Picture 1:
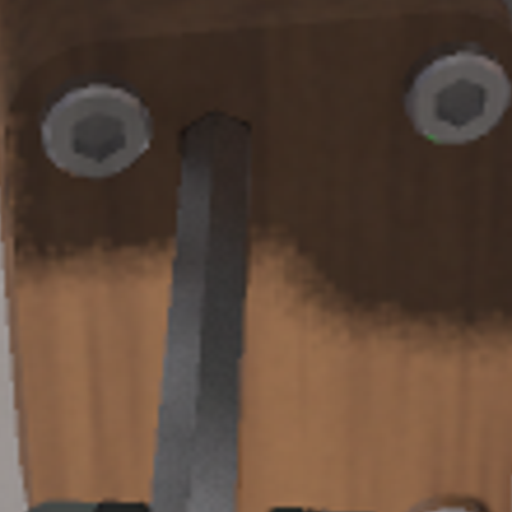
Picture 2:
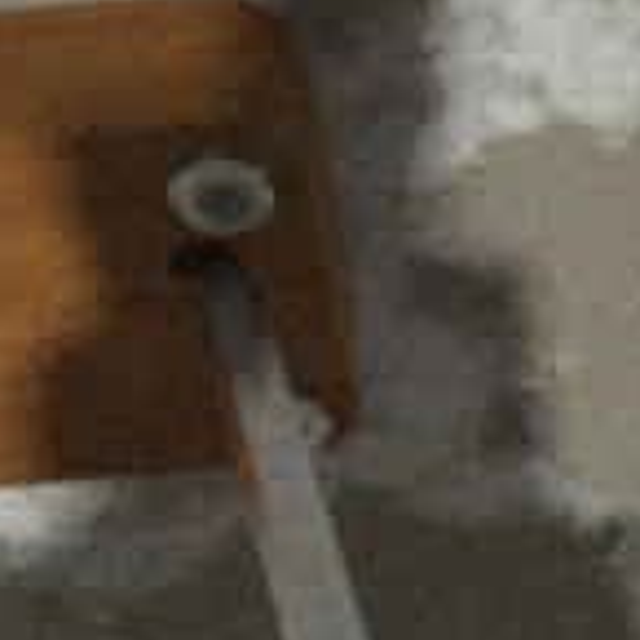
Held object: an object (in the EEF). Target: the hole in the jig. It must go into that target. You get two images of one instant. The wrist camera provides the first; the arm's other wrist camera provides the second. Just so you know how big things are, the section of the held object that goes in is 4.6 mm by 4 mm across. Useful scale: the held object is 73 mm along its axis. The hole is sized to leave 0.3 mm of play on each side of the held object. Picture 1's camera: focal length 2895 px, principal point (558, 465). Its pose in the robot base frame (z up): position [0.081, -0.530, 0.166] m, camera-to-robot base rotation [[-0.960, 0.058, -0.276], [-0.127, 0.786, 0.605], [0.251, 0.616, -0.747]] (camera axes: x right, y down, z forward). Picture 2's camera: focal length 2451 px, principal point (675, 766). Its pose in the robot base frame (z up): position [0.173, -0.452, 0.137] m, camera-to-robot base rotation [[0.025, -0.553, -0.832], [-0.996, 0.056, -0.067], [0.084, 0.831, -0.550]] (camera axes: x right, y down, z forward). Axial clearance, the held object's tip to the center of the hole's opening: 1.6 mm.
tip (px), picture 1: (219, 143)
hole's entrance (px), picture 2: (204, 266)
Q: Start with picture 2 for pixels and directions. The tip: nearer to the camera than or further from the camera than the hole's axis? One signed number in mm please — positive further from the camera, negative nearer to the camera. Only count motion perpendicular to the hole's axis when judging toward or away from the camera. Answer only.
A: -0.3
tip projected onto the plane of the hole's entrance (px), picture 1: (214, 130)
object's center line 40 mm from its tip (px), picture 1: (201, 420)
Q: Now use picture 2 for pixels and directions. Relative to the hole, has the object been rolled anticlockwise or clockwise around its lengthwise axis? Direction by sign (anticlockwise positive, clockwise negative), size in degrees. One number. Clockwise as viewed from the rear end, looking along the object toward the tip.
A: 2
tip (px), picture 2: (220, 281)
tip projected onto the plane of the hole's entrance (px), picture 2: (220, 264)
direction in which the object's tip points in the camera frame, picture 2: [-0.29, -0.68, 0.67]
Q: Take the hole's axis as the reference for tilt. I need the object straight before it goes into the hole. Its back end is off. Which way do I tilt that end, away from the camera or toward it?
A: Away from the camera.
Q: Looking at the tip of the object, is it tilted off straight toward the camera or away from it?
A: Away
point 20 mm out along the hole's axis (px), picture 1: (272, 329)
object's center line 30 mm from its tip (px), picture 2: (300, 554)
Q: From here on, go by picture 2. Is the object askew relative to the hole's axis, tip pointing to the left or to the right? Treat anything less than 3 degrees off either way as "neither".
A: left
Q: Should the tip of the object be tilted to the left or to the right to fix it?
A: The tip should be tilted to the right.
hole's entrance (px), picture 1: (215, 145)
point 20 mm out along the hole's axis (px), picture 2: (198, 490)
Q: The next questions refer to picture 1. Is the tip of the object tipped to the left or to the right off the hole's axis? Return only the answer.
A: right
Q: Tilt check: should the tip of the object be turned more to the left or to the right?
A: left
